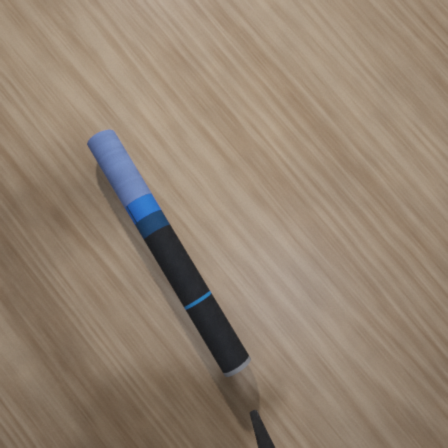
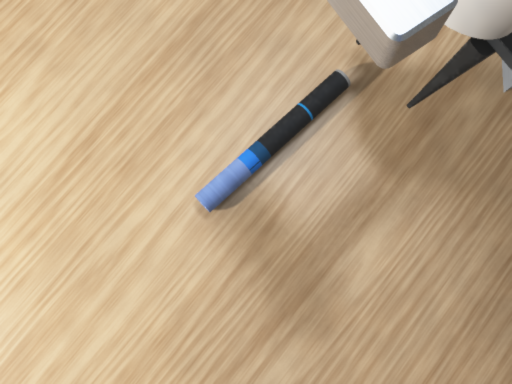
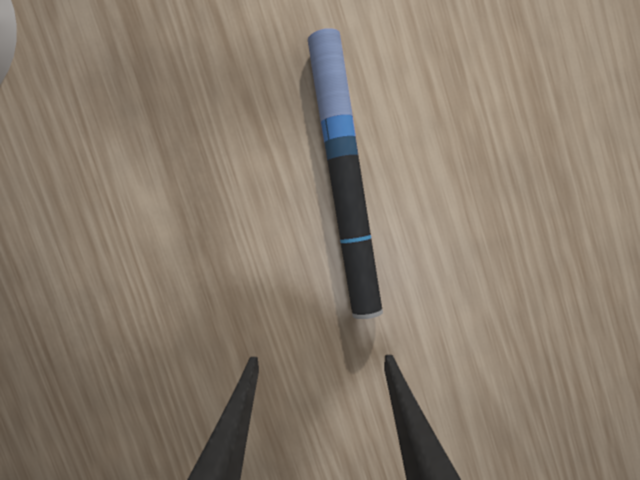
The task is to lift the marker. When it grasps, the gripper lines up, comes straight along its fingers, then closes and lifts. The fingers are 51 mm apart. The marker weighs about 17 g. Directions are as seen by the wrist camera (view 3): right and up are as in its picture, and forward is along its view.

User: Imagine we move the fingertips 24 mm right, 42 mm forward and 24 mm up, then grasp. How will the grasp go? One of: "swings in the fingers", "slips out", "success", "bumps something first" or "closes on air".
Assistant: success
